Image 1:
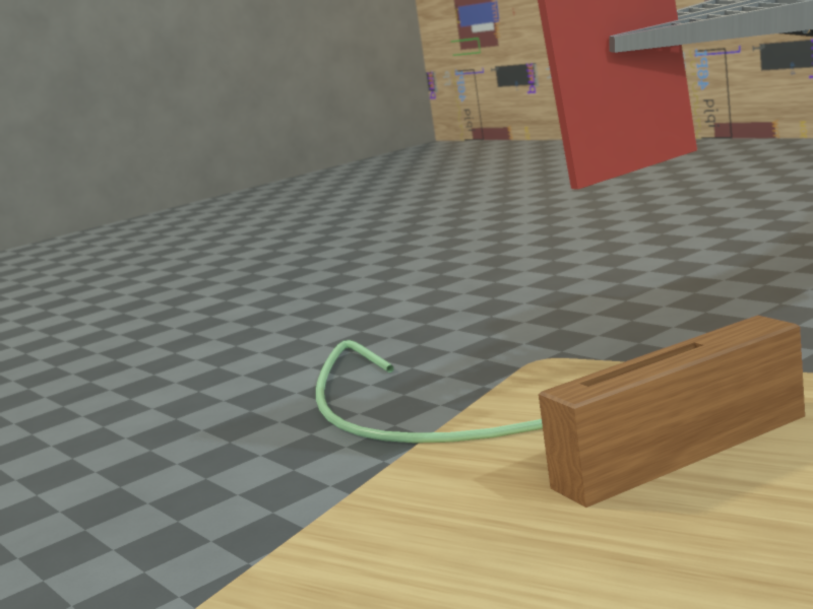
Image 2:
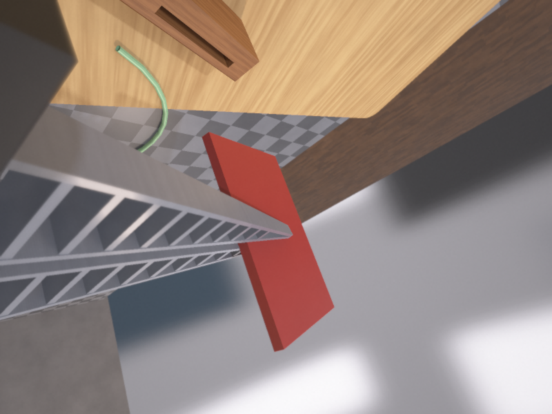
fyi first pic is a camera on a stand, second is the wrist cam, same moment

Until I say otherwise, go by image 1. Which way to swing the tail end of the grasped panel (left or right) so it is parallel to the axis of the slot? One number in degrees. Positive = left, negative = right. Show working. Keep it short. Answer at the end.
Tip at (635, 169)
50 mm back along its center line: (613, 29)
If it were straight, that would be at (621, 28)
The difference has a component of 8.9 px left
At about 2.94 px/mm, that's 8.9 / 2.94 = 3.0 mm
Its tail end leans asin(3.0 / 50) = 3° that way, so its tip points right
So: -3

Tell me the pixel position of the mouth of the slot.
(642, 363)

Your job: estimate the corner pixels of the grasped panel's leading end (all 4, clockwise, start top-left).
(571, 189), (689, 150), (697, 150), (578, 189)

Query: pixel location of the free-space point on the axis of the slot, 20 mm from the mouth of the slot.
(637, 313)

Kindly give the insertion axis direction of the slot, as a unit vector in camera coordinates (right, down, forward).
[0.15, 0.95, 0.26]

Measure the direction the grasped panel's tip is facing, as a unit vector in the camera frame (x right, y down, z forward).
[0.21, 0.94, 0.25]

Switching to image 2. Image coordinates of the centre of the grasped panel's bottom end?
(244, 147)

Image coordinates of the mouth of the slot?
(199, 41)

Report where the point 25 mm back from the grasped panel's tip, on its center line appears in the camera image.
(261, 194)

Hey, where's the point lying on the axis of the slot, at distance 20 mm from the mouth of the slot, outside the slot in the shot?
(209, 68)

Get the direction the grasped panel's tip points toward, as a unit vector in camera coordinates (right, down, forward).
[-0.35, -0.91, 0.22]

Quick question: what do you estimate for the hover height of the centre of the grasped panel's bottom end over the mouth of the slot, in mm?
74.8

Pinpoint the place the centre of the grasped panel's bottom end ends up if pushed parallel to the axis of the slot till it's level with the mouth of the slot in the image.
(201, 34)

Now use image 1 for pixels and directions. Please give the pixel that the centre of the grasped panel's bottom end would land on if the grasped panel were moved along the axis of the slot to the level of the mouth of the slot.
(654, 364)
